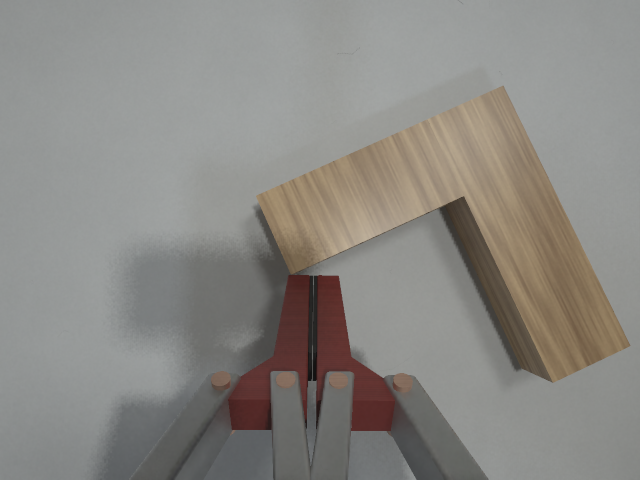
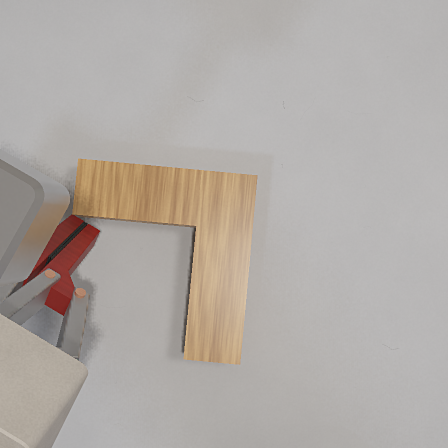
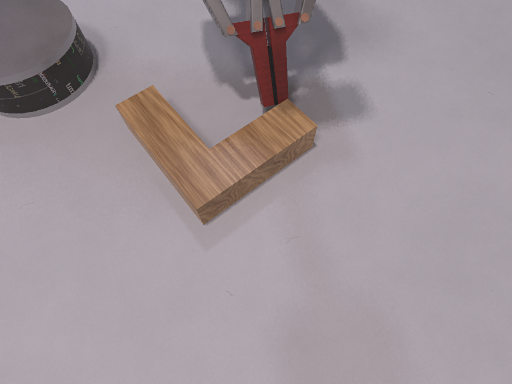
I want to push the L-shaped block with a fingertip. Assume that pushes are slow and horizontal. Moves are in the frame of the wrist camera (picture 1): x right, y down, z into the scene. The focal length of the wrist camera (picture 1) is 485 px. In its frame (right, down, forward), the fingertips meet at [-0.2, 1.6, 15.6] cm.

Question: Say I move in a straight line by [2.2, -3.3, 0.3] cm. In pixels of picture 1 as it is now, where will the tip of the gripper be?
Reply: [381, 185]

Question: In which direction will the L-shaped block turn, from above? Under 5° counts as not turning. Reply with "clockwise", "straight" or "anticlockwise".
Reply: clockwise

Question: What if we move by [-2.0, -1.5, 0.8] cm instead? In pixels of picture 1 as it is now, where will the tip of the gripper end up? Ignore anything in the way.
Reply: [254, 241]

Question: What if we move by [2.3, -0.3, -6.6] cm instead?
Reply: [431, 311]

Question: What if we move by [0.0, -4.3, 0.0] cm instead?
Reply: [313, 155]

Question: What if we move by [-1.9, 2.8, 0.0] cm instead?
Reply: [253, 375]

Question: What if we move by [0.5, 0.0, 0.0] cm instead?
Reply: [329, 288]

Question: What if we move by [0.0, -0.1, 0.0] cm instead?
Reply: [313, 286]

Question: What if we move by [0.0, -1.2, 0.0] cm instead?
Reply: [313, 253]
